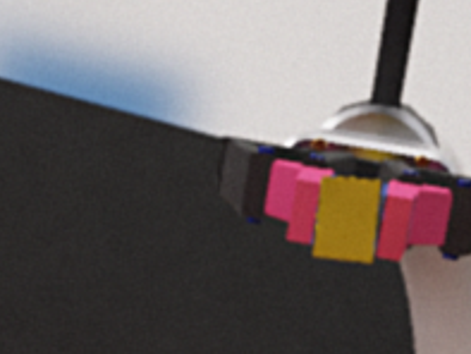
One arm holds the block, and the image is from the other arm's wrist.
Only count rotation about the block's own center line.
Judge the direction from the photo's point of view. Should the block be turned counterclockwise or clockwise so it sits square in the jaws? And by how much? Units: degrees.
Clockwise, 4°
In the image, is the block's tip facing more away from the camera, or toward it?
Toward
